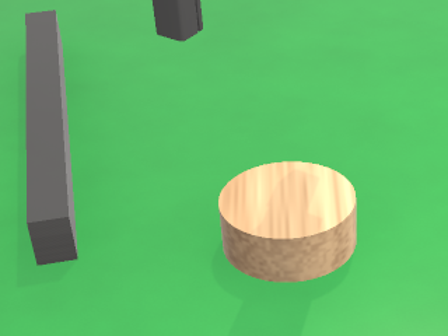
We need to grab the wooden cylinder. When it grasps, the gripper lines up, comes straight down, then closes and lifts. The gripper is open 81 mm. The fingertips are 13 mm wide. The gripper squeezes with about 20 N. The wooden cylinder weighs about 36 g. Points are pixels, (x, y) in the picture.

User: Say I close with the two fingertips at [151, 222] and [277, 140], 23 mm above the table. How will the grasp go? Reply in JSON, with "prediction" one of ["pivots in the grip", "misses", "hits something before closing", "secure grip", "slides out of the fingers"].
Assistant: {"prediction": "misses"}
